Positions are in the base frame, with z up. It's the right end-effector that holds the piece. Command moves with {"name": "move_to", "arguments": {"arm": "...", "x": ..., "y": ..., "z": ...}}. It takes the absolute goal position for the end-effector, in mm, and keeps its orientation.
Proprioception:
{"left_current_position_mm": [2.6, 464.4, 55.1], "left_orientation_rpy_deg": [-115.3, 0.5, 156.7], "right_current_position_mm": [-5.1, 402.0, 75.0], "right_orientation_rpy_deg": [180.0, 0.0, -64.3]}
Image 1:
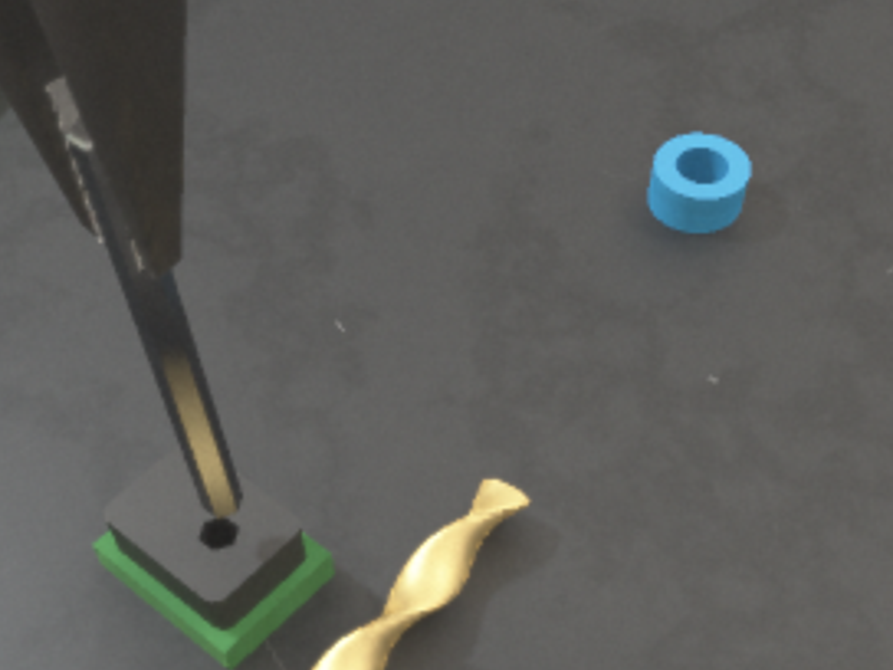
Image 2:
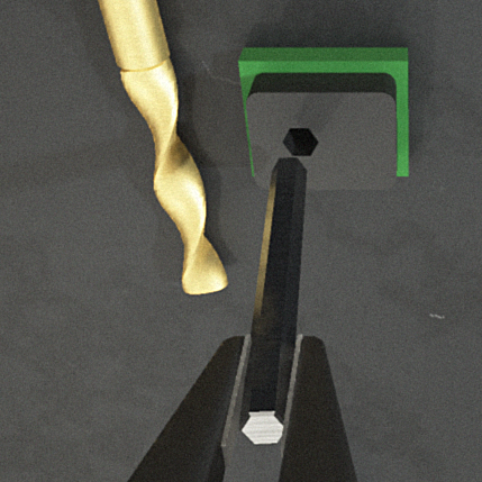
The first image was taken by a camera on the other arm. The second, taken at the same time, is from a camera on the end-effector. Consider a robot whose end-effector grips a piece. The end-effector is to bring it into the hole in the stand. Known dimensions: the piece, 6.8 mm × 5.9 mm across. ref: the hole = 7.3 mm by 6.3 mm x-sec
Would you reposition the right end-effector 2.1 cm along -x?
{"name": "move_to", "arguments": {"arm": "right", "x": -26.1, "y": 402.0, "z": 75.0}}

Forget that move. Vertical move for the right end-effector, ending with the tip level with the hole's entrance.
{"name": "move_to", "arguments": {"arm": "right", "x": -5.1, "y": 402.0, "z": 66.9}}
